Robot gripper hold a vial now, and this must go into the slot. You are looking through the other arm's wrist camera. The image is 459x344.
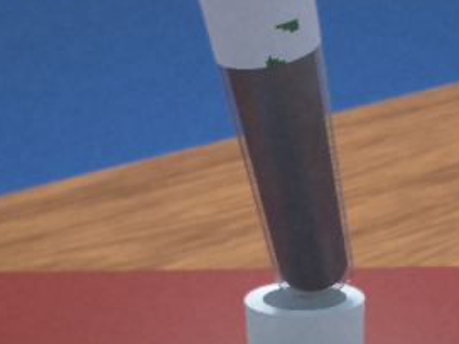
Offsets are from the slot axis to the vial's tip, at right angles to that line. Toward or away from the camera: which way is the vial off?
Toward the camera
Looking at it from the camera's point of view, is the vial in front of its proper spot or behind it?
front
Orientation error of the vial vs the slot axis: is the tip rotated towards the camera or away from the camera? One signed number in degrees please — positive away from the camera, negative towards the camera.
22
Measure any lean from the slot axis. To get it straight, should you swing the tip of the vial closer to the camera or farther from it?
closer
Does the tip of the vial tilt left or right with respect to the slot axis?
right
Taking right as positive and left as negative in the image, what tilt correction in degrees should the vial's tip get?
-9°
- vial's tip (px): (315, 275)
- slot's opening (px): (304, 297)
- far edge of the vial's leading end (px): (312, 255)
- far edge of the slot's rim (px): (304, 285)
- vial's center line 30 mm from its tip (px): (277, 92)
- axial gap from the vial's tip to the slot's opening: 4.3 mm
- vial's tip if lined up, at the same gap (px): (304, 272)
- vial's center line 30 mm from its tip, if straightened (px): (310, 74)
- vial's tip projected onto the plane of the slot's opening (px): (316, 301)
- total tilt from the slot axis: 24°
